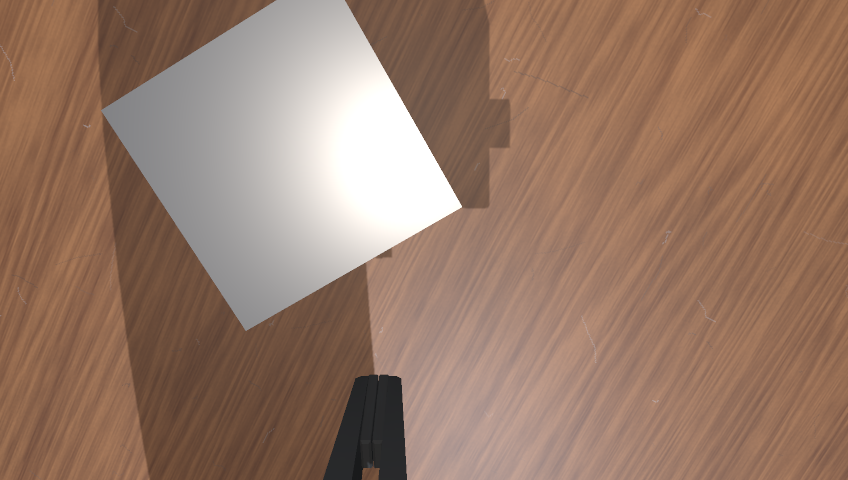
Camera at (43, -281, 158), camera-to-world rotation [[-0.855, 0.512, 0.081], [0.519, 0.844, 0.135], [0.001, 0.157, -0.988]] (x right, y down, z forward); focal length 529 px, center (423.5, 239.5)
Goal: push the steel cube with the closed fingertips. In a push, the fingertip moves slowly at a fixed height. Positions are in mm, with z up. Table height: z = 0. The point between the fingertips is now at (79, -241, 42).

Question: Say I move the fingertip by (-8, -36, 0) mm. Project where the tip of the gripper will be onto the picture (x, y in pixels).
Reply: (324, 240)

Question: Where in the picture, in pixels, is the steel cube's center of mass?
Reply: (311, 158)

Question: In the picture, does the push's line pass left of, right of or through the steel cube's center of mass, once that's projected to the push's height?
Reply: Through it

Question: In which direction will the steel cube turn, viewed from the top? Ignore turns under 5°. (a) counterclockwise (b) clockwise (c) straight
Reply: c
